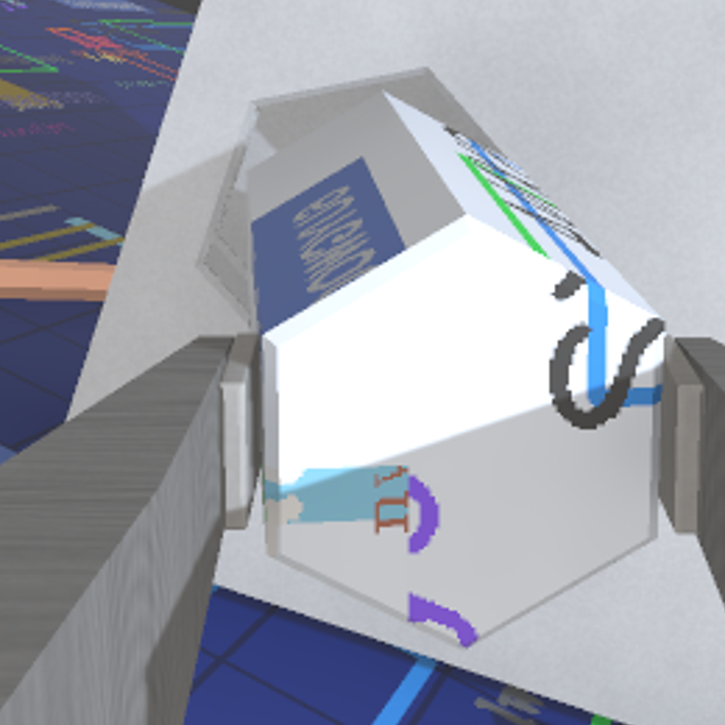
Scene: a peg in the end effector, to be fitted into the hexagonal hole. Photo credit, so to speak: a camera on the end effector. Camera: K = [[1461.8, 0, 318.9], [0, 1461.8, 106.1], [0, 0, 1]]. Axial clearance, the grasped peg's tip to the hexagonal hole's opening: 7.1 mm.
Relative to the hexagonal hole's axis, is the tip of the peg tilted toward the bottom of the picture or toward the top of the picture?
up
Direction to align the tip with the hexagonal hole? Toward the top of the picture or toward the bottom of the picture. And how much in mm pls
0.8 mm down
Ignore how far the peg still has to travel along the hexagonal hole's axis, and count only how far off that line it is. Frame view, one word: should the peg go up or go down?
down
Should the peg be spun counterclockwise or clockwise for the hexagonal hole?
Clockwise
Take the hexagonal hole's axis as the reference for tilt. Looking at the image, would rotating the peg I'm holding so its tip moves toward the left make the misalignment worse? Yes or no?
Yes
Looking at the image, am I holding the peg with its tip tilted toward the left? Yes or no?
Yes
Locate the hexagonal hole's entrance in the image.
(368, 234)
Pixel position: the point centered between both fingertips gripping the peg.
(452, 399)
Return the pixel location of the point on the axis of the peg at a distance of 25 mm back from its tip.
(406, 299)
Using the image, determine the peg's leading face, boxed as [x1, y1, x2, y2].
[256, 108, 504, 369]
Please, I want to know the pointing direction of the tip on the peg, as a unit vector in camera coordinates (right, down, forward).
[-0.07, -0.18, 0.98]
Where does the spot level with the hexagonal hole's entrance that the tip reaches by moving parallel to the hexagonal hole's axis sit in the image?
(381, 228)
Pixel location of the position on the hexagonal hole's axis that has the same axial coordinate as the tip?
(367, 246)
